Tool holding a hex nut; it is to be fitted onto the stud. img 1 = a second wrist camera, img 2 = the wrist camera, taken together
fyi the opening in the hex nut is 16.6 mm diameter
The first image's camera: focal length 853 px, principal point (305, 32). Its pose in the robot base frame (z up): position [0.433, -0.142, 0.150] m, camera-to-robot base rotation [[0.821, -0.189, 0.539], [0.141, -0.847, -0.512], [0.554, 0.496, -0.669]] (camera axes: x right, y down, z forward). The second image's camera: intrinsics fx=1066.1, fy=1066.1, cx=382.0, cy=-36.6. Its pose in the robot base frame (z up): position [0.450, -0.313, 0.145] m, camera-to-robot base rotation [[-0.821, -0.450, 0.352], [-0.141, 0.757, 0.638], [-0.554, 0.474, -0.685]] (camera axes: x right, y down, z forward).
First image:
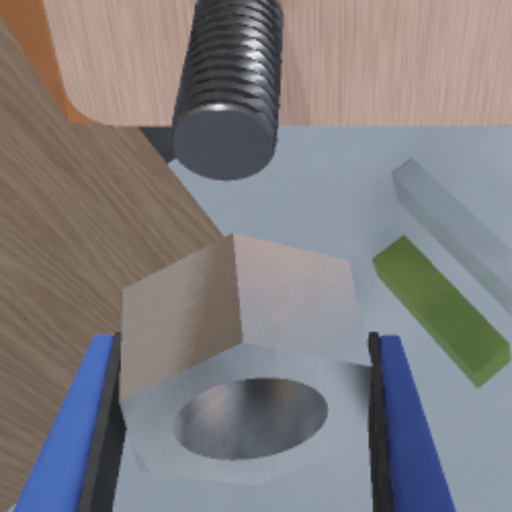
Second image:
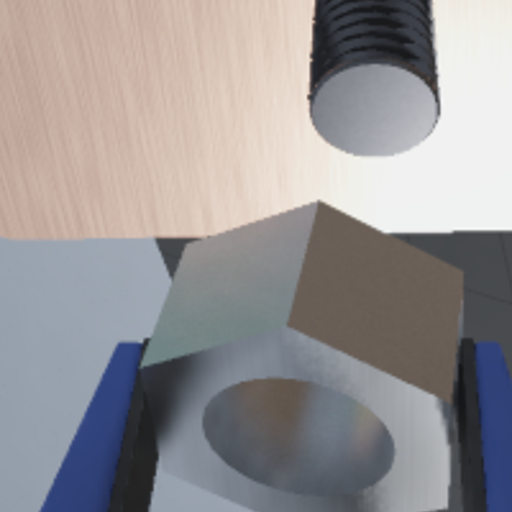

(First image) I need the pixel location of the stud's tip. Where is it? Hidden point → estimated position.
(222, 146)
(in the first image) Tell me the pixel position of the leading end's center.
(241, 311)
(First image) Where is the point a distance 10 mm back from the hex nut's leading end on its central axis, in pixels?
(248, 389)
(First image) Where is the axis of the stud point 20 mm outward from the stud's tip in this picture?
(208, 259)
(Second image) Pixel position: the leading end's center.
(327, 308)
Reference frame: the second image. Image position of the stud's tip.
(374, 112)
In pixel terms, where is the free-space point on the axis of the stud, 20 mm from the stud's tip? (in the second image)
(376, 246)
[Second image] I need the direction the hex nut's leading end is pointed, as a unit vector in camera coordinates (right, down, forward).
[0.14, -0.55, 0.83]
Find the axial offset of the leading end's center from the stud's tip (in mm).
27.5
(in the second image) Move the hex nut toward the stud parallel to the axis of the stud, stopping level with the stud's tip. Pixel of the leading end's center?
(334, 112)
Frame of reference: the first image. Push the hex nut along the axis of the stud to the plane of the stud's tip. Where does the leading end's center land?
(255, 146)
